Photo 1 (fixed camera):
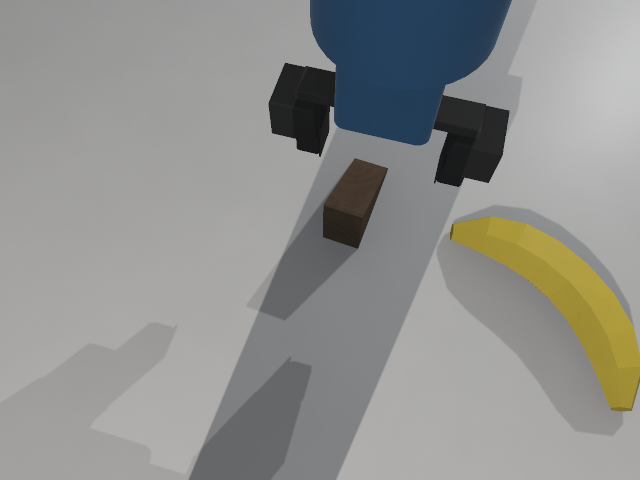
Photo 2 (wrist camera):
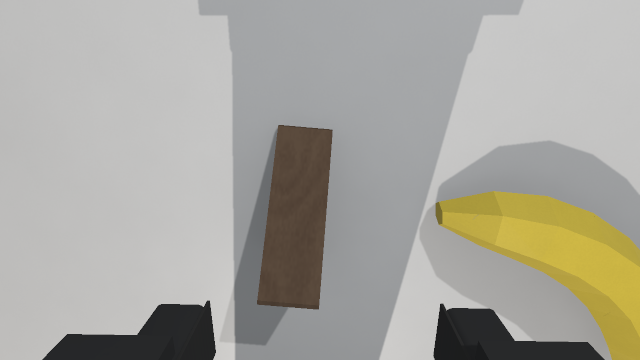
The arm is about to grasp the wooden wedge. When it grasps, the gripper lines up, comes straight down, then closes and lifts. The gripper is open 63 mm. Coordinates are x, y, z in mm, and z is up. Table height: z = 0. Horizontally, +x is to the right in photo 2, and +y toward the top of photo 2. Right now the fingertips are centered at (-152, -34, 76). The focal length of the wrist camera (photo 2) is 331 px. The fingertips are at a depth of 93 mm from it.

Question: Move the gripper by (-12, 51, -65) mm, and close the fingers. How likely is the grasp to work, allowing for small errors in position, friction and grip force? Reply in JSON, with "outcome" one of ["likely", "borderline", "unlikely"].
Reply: {"outcome": "unlikely"}
